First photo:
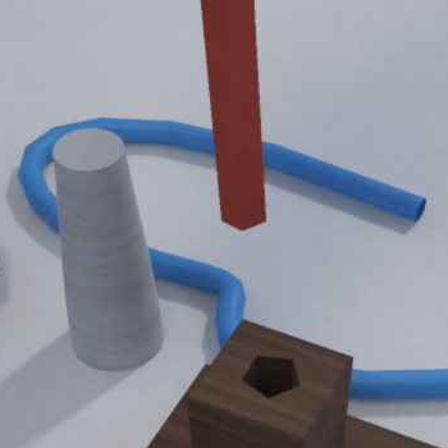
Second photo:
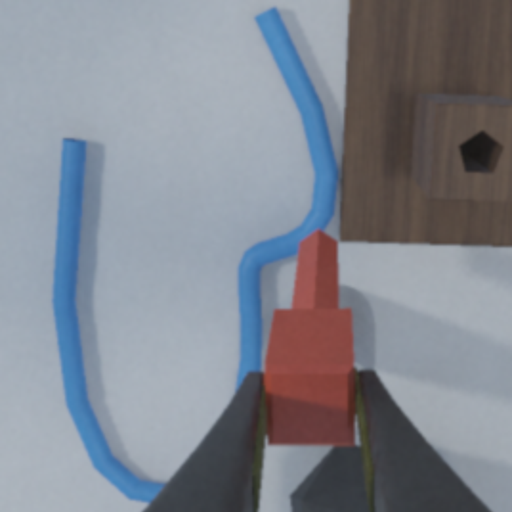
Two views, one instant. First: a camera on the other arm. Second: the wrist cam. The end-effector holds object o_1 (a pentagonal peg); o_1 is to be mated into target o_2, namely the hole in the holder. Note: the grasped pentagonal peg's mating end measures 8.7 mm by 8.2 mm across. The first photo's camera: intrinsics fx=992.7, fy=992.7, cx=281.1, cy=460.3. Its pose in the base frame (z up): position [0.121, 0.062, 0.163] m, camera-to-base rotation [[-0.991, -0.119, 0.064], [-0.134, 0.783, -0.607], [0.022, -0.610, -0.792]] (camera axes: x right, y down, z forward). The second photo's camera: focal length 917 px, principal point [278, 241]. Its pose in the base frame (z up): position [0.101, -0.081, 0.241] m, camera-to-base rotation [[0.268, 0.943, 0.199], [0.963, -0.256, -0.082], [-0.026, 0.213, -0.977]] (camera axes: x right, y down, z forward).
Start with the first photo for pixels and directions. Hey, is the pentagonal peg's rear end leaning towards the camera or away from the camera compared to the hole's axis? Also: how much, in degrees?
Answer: 3° away

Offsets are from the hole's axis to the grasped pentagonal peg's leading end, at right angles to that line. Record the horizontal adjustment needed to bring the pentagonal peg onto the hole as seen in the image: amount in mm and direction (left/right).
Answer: 5.0 mm right

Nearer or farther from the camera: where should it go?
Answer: nearer

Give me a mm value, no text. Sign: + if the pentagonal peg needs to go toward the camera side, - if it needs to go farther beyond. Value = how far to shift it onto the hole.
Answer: 40.7

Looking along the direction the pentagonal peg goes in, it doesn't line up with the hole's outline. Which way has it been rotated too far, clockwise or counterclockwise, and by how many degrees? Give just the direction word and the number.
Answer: counterclockwise 3

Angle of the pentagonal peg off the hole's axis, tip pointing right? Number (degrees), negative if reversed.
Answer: 3

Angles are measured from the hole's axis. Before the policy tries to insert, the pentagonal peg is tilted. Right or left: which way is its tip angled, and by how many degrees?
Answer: Right, 3 degrees
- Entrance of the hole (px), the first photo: [272, 375]
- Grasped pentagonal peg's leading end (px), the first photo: [244, 217]
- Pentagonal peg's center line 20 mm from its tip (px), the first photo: [237, 122]
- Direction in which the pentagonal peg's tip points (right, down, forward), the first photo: [0.03, 0.66, 0.75]
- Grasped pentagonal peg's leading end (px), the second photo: [319, 247]
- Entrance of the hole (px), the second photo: [480, 153]
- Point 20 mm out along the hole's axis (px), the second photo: [499, 165]
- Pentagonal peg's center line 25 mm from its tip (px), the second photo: [316, 284]
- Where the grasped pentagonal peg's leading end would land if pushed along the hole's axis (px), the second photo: [319, 247]
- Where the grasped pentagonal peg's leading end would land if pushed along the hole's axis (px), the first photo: [244, 219]
